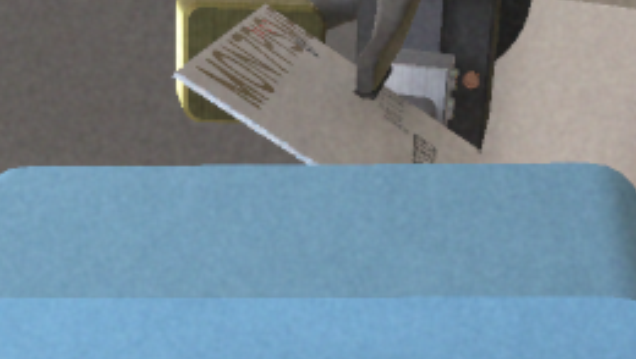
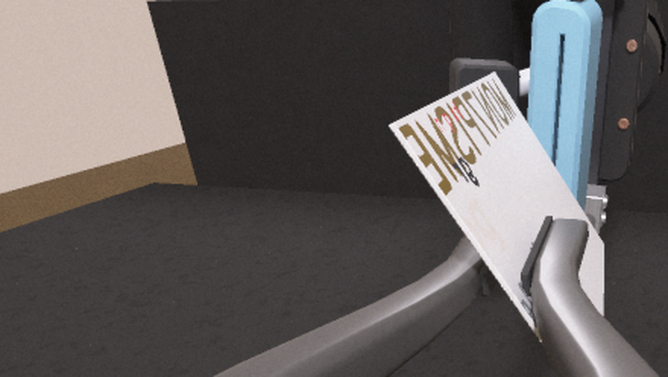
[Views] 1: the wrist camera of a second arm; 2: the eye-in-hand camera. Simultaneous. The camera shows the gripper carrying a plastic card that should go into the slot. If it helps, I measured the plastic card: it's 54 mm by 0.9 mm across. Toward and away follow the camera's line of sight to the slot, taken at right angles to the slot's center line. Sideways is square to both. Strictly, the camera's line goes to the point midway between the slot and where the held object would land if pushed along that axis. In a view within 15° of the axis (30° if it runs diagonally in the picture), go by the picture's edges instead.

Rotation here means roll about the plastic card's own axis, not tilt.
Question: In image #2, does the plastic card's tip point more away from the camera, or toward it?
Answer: Away

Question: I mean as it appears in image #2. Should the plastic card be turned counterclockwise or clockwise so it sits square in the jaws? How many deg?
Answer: 30° clockwise

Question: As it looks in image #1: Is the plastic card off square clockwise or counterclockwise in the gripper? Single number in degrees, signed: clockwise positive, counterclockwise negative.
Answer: 30
